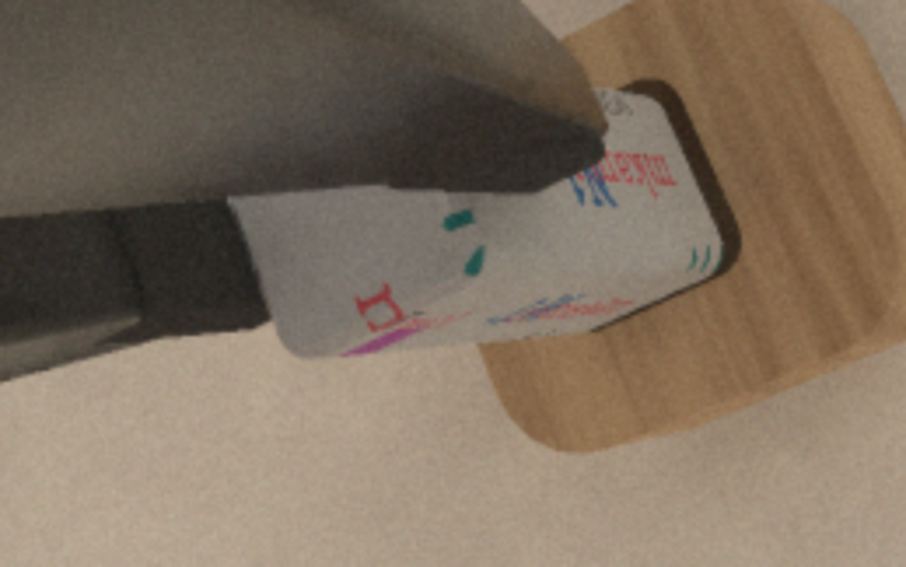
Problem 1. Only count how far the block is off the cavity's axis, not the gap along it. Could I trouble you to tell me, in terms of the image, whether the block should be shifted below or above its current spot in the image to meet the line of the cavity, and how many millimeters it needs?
Above, 0.8 mm
